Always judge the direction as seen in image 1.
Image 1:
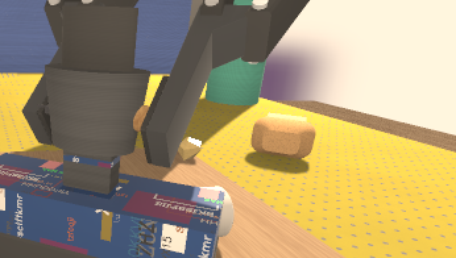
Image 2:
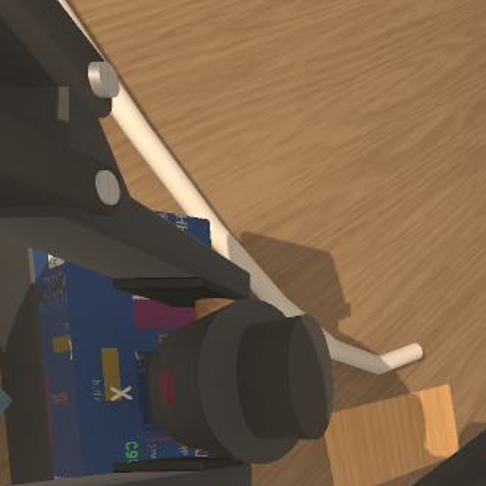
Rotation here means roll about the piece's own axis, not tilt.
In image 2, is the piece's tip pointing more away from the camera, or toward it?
away
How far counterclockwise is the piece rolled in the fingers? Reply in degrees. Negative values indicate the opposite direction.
4
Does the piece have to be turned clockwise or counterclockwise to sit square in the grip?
clockwise
